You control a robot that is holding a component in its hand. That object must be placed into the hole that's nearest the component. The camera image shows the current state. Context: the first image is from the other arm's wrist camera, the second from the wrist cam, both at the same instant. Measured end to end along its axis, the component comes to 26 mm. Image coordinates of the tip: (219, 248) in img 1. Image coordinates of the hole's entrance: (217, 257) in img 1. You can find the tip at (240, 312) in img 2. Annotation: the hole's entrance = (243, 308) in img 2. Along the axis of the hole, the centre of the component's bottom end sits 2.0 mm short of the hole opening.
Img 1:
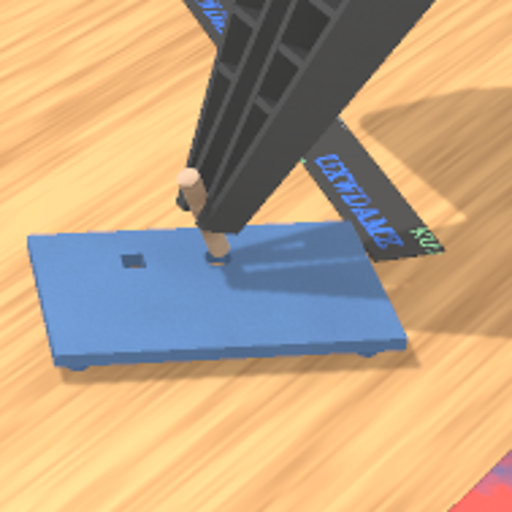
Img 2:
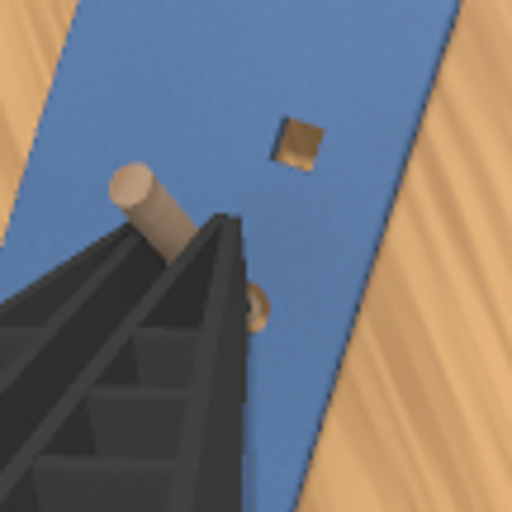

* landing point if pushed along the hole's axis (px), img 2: (245, 310)
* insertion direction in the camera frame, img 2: [0.00, -0.02, 1.00]
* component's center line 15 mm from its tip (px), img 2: (181, 244)
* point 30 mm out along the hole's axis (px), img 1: (236, 132)

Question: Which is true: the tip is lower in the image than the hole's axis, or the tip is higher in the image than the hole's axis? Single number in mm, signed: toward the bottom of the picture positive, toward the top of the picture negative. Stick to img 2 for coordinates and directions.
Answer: 0.3

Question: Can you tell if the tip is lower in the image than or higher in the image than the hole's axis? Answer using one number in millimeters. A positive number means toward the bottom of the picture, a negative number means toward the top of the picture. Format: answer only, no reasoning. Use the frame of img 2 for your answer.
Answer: 0.3
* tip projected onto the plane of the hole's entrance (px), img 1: (218, 256)
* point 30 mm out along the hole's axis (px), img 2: (151, 331)
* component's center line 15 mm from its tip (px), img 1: (202, 208)
